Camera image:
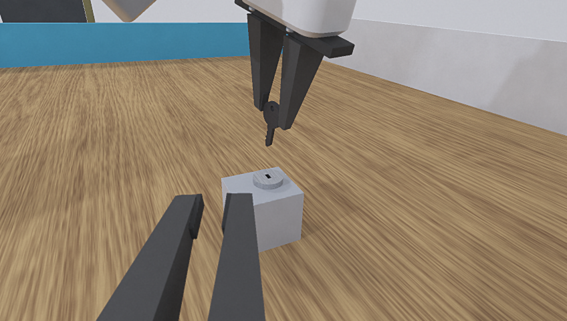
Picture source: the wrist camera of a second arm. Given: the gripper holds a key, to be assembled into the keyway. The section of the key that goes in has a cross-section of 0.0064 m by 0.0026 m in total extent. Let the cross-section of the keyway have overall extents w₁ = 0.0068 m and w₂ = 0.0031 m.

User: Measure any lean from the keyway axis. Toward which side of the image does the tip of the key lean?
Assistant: Left
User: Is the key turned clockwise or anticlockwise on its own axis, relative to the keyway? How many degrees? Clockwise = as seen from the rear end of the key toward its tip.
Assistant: Can't tell exactly from this view: somewhere between 4° clockwise and 52° anticlockwise. A closer look or another angle would help.
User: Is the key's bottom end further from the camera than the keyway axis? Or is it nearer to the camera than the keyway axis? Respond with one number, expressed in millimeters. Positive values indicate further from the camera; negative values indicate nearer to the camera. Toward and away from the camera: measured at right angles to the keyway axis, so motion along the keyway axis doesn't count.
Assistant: 0
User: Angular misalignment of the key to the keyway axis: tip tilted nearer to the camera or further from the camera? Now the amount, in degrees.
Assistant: 12° further
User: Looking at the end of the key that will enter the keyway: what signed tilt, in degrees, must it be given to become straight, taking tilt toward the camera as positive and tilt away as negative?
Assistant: 12°
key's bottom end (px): (267, 145)
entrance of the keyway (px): (268, 176)
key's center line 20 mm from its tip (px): (271, 123)
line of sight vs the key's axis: 53°
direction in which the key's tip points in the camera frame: [-0.17, 0.76, 0.63]
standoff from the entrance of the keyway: 27 mm
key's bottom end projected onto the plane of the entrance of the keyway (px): (267, 176)
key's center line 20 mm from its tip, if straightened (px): (267, 120)
